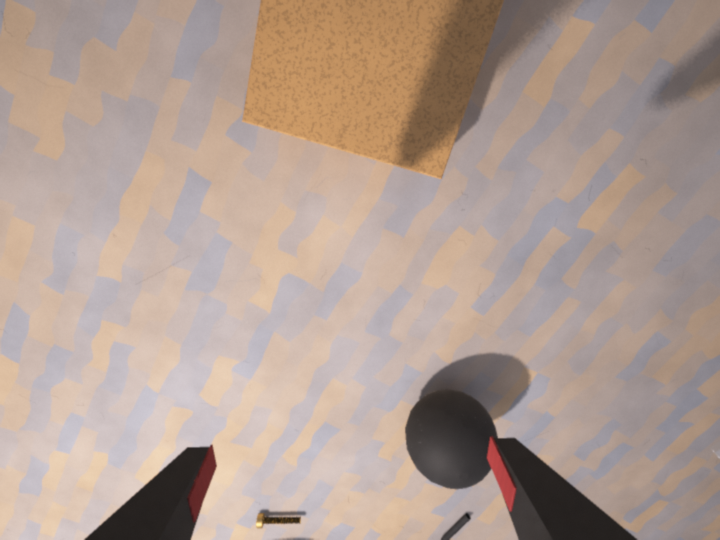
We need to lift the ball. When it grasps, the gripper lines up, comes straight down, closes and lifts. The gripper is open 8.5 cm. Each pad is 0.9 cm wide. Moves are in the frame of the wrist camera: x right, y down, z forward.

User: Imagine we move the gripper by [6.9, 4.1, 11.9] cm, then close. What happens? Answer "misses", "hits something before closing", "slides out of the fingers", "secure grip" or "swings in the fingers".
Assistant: misses

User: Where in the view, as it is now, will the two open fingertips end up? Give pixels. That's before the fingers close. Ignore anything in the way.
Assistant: [398, 424] and [530, 421]

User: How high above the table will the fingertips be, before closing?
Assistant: 5.3 cm
